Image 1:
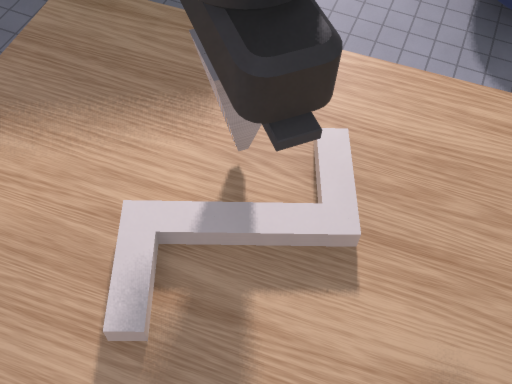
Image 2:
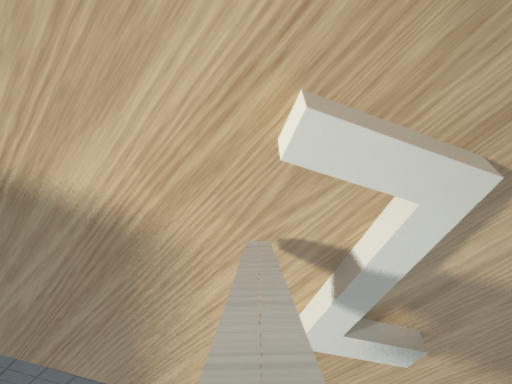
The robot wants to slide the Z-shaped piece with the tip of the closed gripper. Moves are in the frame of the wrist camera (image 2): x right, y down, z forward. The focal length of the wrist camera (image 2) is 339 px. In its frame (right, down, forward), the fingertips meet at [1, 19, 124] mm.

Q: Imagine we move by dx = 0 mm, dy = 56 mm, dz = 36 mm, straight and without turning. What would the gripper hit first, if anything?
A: Nothing

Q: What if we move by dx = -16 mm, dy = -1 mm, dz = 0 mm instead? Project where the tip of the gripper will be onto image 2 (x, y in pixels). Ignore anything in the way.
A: [215, 242]
